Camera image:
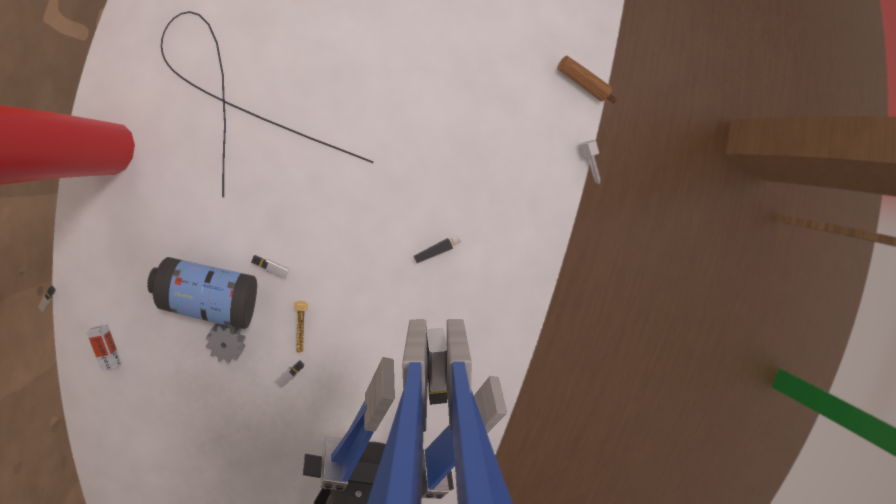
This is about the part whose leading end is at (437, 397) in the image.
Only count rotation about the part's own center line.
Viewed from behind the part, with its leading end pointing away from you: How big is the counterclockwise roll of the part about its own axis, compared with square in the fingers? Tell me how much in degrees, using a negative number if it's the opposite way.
+6
